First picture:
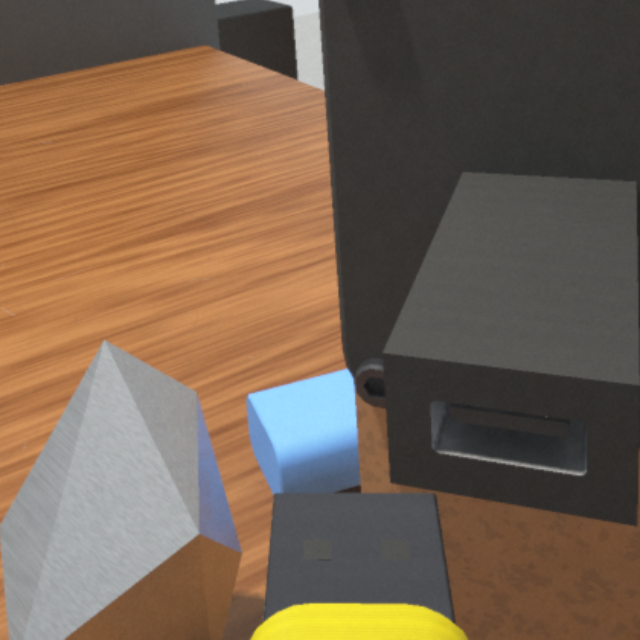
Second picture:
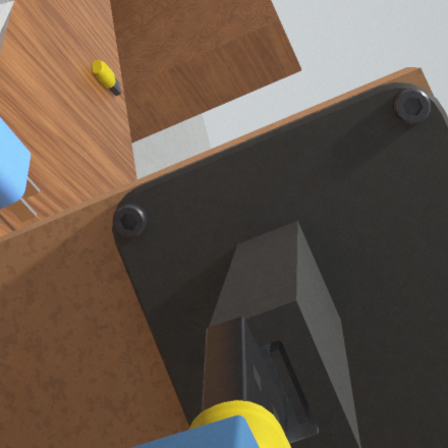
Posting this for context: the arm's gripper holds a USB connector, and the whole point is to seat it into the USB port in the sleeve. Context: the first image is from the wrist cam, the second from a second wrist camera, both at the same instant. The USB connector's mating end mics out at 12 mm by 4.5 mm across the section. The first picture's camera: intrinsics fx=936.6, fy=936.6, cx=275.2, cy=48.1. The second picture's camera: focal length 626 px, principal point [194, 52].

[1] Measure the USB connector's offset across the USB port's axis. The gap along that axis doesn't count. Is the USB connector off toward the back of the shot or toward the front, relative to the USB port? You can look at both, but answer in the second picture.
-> Toward the front
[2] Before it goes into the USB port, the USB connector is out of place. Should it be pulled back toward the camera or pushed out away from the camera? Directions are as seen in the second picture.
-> Pushed out
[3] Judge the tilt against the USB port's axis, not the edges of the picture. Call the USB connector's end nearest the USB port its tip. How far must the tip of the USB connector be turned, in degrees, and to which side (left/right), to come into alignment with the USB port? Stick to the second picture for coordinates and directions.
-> 7.7 degrees, right
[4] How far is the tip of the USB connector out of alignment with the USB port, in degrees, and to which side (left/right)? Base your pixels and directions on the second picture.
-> 7.7 degrees, left
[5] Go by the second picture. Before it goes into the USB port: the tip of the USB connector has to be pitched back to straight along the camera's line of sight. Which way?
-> Away from the lens
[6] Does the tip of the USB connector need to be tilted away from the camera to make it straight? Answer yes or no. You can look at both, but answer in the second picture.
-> yes
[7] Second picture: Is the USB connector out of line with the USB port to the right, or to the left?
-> left
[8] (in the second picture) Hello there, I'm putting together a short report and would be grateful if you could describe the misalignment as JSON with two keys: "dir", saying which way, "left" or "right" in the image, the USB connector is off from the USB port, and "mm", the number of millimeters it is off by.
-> {"dir": "left", "mm": 4.7}
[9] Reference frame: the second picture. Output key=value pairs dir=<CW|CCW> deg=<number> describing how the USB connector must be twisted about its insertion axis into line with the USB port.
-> dir=CCW deg=1.8
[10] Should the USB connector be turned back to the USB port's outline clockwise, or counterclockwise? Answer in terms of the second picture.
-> counterclockwise
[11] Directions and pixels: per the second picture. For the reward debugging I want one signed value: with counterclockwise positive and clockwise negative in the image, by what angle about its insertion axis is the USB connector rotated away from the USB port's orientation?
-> -1.8°
